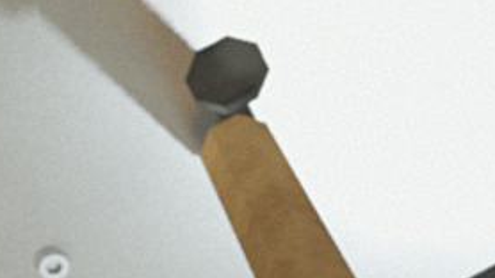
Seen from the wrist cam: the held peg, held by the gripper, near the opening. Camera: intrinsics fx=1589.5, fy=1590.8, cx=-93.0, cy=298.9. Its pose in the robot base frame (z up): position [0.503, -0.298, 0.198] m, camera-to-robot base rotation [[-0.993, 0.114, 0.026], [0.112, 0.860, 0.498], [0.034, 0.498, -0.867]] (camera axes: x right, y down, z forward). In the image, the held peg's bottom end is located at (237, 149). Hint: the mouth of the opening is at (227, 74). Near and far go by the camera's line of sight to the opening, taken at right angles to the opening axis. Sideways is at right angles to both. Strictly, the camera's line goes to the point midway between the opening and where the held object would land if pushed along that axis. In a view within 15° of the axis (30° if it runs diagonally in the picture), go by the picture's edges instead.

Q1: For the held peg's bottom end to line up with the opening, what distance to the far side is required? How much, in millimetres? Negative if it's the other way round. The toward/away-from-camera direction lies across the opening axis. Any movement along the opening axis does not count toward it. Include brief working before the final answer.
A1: Tip at (237, 149), opening at (227, 74)
Gap along the axis ≈ 3.5 mm
Pushed straight in, it lands at (231, 137)
Its miss has a component of 57.1 px to the far side
Scale that way ≈ 7.45 px/mm
Offset = 57.1 / 7.45 = 7.7 mm
Answer: -7.7
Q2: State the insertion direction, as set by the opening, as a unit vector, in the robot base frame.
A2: [0.00, 0.00, -1.00]
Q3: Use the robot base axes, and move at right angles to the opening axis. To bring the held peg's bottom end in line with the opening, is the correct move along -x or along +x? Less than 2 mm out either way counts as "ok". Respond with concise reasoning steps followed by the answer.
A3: Move right ≈ 3.1 mm, along [-0.91, -0.41, 0.00]
Move to the far side ≈ -7.7 mm, along [-0.41, 0.91, 0.00]
x: 3.1 × -0.91 + -7.7 × -0.41 = 0.3 mm
Answer: ok
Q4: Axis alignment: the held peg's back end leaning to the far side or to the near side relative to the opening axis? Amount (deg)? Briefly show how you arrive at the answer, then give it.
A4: If it were straight, the held peg would be seen about 28° from end-on
It's seen about 26° from end-on
Its back end leans 28 - 26 = 2° to the near side, so its tip points to the far side
Answer: near side, 2°
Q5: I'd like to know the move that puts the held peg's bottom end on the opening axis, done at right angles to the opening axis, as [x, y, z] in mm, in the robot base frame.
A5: [0.4, -8.2, 0.0]
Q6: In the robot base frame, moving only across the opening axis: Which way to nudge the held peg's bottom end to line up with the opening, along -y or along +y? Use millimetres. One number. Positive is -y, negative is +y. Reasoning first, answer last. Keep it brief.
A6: Move right ≈ 3.1 mm, along [-0.91, -0.41, 0.00]
Move to the far side ≈ -7.7 mm, along [-0.41, 0.91, 0.00]
y: 3.1 × -0.41 + -7.7 × 0.91 = -8.3 mm
Answer: 8.3
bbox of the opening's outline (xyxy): [186, 35, 269, 113]
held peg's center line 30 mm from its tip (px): (296, 263)
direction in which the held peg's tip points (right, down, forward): [-0.02, -0.47, 0.88]
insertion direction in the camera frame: [-0.03, -0.50, 0.87]
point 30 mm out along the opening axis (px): (289, 184)
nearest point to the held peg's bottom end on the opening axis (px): (234, 86)
